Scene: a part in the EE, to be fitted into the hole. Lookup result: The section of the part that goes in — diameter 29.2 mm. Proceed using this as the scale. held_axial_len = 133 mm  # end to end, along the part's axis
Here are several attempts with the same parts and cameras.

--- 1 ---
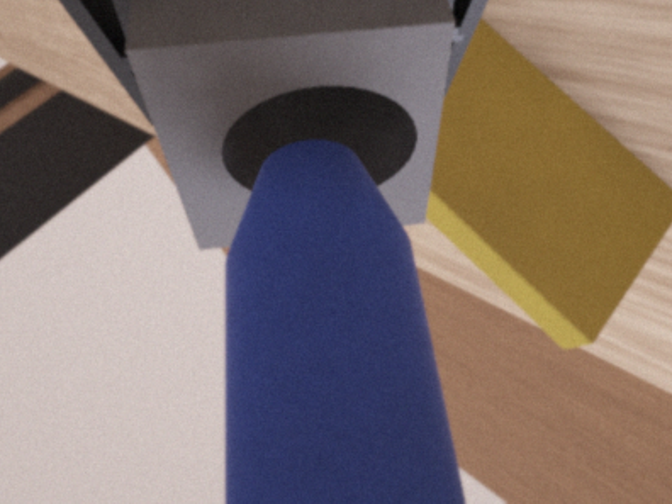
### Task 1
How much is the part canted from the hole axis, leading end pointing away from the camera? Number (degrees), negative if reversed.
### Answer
3.0
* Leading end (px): (310, 172)
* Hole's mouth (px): (321, 150)
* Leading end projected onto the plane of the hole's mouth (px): (309, 160)

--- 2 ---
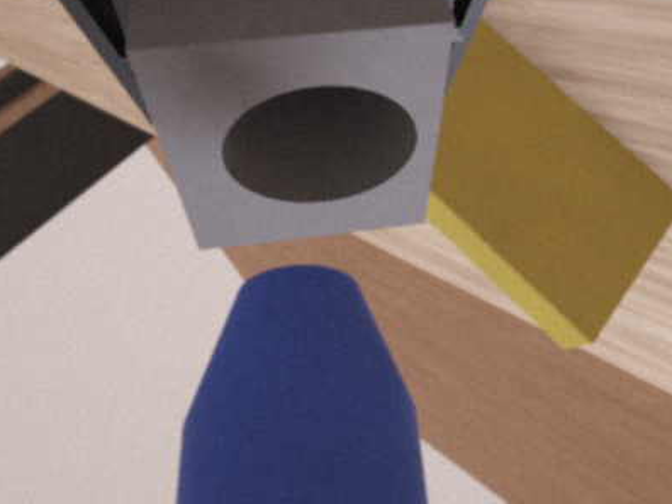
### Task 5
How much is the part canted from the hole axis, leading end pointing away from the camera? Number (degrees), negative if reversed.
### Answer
2.1
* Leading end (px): (298, 294)
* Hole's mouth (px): (321, 150)
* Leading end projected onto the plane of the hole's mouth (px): (286, 141)

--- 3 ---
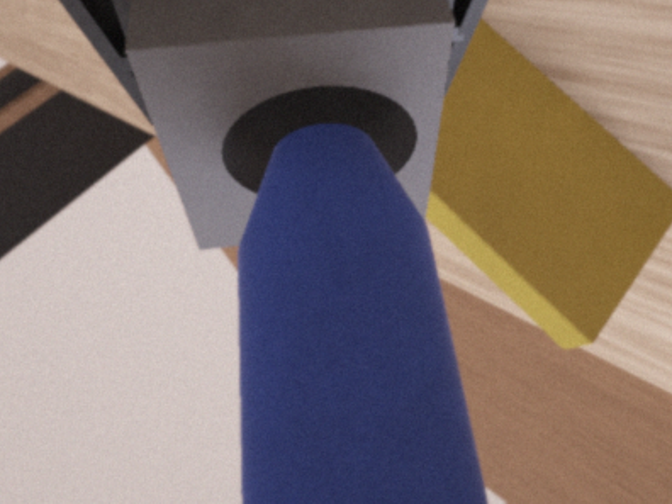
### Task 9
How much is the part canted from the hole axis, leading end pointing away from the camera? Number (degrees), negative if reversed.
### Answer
0.0
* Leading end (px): (323, 155)
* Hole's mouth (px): (321, 150)
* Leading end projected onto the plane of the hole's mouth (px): (322, 142)

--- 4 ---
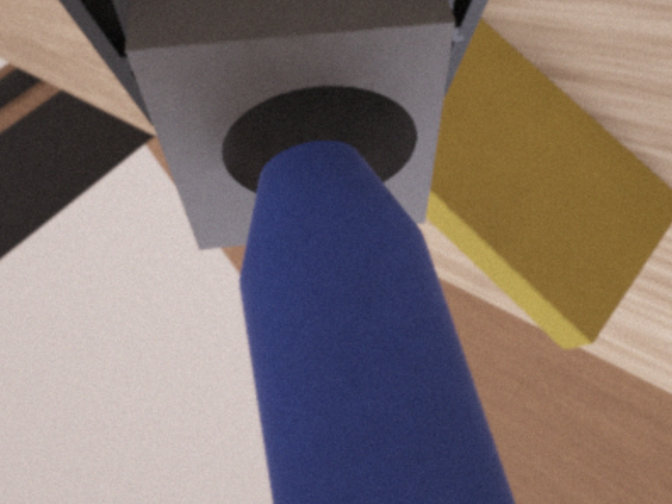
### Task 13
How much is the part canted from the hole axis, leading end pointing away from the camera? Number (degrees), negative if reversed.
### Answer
-2.1
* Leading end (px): (311, 171)
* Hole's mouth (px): (321, 150)
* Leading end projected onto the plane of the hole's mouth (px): (308, 151)

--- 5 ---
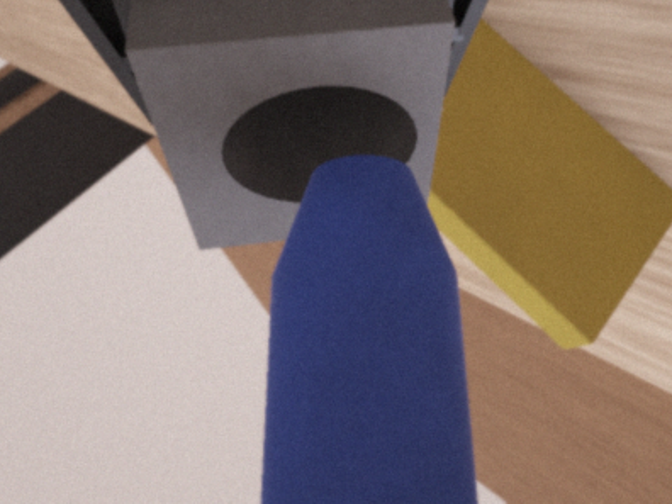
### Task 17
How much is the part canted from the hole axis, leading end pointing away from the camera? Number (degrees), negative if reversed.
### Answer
-8.6
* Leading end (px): (362, 177)
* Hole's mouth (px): (321, 150)
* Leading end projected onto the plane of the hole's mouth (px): (358, 151)

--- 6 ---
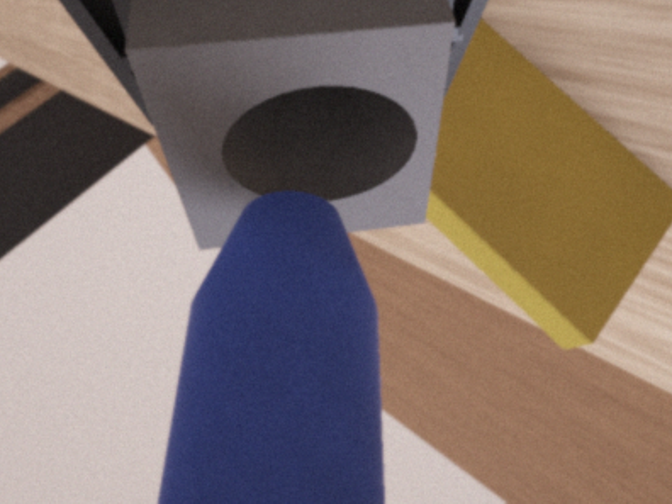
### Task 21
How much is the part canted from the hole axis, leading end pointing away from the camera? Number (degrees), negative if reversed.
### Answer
4.6
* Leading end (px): (291, 221)
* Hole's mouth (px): (321, 150)
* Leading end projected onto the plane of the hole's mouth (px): (288, 182)

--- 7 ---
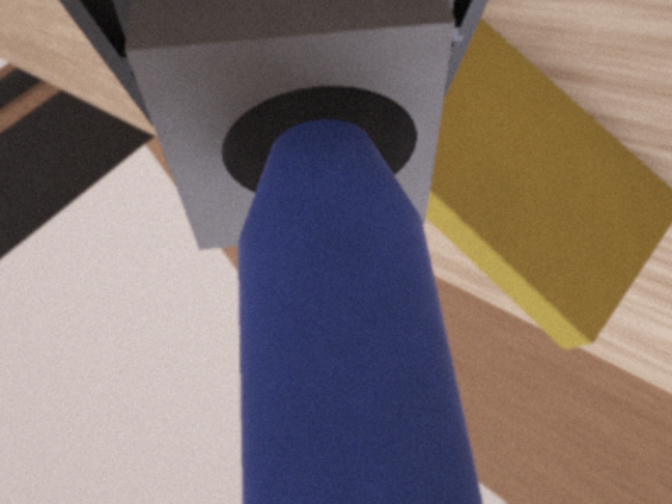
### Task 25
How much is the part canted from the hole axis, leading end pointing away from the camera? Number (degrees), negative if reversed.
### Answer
0.0
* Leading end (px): (321, 150)
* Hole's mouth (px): (321, 150)
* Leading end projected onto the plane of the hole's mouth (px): (321, 150)

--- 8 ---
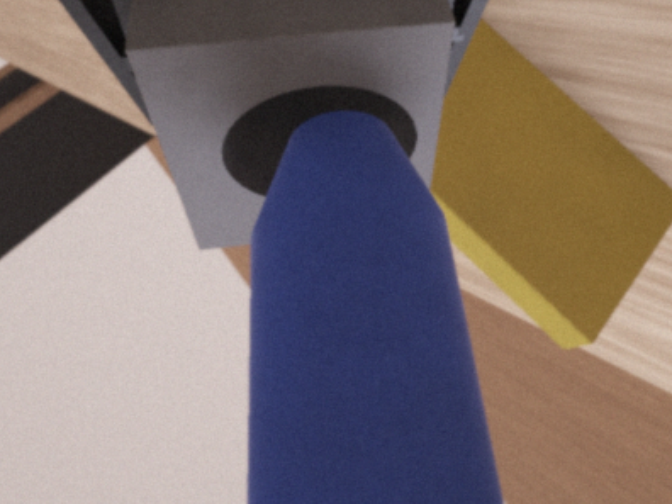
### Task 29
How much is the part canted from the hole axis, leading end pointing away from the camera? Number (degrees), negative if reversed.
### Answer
1.8
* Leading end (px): (341, 145)
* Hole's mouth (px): (321, 150)
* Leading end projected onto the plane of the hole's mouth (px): (339, 131)
